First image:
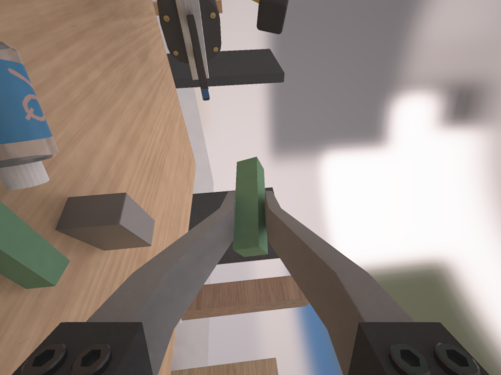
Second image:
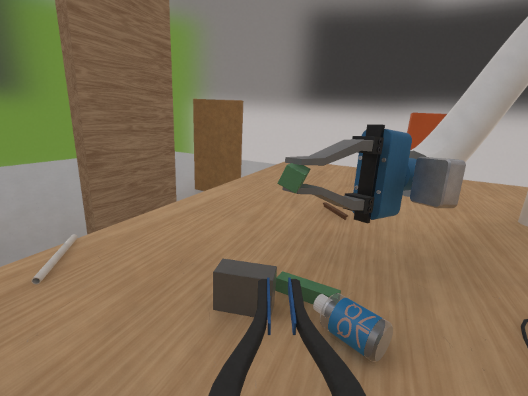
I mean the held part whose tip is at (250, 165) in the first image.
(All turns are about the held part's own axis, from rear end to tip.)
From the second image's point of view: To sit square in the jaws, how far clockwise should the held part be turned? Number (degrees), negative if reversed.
-22
